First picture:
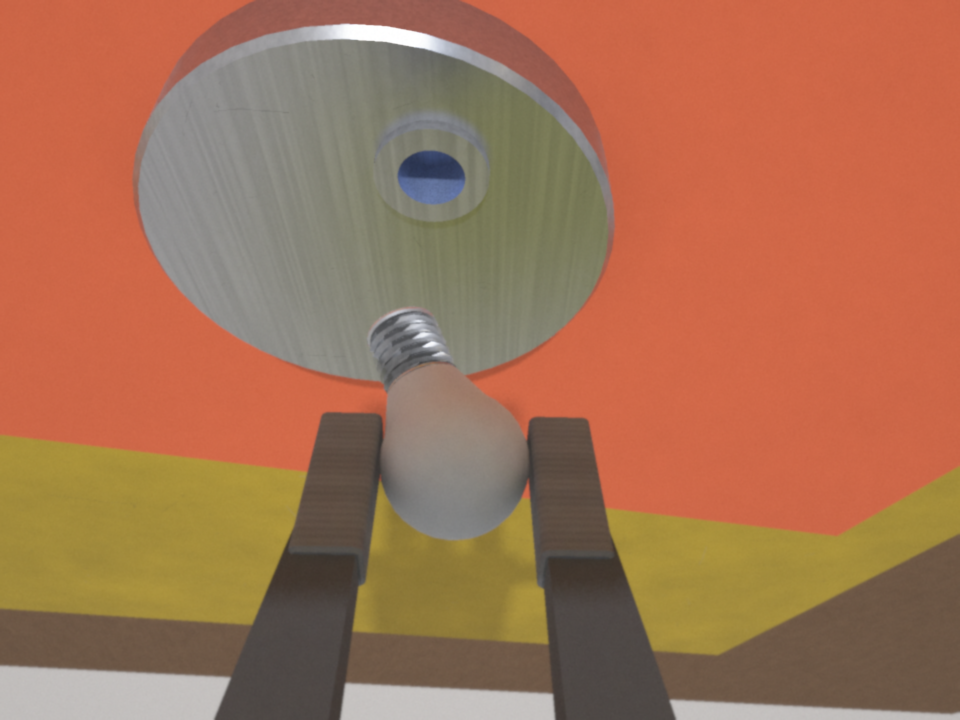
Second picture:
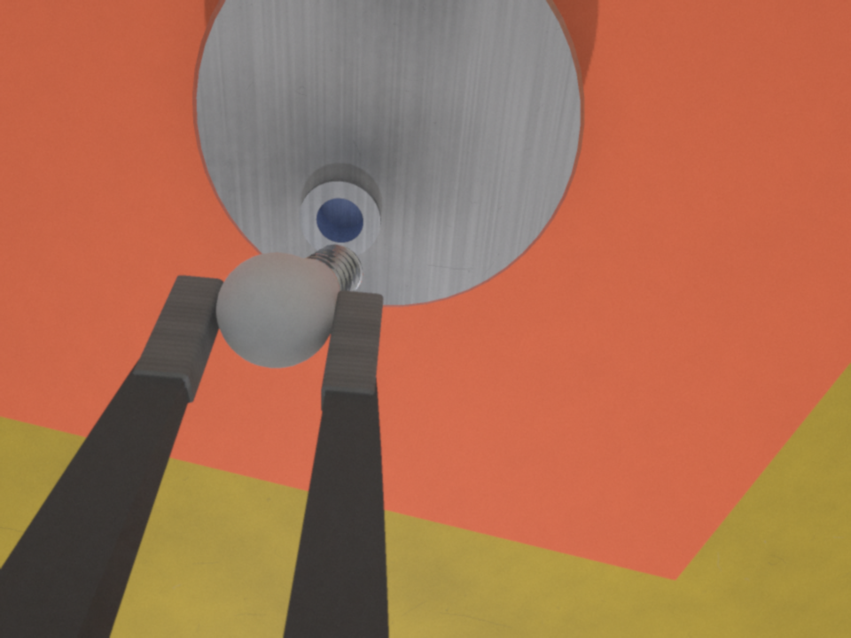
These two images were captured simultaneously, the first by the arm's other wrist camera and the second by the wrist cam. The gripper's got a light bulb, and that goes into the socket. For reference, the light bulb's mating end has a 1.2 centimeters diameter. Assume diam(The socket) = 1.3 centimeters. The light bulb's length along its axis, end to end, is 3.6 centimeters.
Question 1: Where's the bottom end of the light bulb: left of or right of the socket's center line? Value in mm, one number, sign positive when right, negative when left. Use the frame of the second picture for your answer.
3.1
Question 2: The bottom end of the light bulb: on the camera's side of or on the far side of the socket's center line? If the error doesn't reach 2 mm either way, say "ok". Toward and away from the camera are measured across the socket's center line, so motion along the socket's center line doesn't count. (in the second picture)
camera's side
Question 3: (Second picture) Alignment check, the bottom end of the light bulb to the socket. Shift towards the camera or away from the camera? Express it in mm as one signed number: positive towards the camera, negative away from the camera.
-2.8
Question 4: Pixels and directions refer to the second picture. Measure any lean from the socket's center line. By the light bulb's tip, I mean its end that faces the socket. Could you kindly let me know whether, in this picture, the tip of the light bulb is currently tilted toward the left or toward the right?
The tip is tilted toward the right.
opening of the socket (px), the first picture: (431, 178)
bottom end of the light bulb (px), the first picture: (400, 328)
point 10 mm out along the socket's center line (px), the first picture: (429, 214)
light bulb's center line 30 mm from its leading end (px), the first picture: (465, 489)
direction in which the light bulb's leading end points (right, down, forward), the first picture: [-0.37, -0.78, 0.50]
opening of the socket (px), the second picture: (339, 220)
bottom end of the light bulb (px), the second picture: (340, 268)
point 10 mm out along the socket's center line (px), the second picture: (335, 234)
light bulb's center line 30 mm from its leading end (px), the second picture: (263, 319)
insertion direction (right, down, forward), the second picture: [-0.02, -0.48, 0.88]
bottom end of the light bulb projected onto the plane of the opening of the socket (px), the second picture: (353, 215)
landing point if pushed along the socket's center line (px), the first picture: (413, 186)
